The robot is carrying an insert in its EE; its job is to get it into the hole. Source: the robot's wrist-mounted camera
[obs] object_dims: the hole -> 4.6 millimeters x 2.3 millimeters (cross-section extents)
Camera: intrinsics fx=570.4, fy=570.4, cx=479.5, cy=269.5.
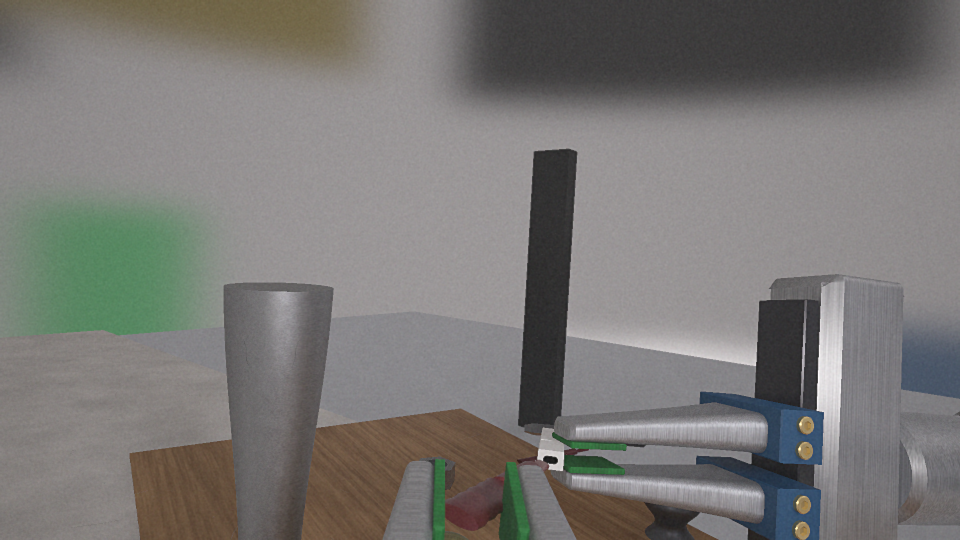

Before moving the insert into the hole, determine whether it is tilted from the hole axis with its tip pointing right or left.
right
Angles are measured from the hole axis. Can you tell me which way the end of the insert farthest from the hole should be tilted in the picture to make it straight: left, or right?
Right
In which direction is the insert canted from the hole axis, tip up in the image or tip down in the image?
down
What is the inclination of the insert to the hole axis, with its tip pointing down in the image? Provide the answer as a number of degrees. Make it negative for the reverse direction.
5
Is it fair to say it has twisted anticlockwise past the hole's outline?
No
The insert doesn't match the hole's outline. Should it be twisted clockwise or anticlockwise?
anticlockwise
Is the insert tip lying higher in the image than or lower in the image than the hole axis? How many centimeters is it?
0.1 cm higher
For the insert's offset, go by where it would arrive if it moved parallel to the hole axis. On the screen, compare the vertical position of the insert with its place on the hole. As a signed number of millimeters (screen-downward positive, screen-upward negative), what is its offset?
-1 mm
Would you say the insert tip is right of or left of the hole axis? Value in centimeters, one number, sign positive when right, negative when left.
-0.2
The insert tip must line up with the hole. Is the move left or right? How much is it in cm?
0.2 cm right
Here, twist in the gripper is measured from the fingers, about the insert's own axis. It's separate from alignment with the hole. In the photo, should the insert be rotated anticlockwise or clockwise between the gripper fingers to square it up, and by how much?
It should be rotated 21° anticlockwise between the fingers.
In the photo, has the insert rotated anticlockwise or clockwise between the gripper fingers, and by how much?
It has rotated 21° clockwise between the fingers.
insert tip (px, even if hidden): [543, 464]
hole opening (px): [550, 459]
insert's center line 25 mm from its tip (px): [522, 477]
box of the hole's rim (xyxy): [543, 455, 558, 464]
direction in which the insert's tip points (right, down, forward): [0.31, 0.19, 0.93]
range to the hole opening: 18.4 cm
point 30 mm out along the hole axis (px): [548, 485]
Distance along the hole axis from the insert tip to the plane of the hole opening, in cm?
Hard to tell from nearly end-on: probably 0 to 1.8 cm. A side view would help.
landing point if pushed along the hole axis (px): [544, 456]
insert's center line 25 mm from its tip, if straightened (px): [540, 487]
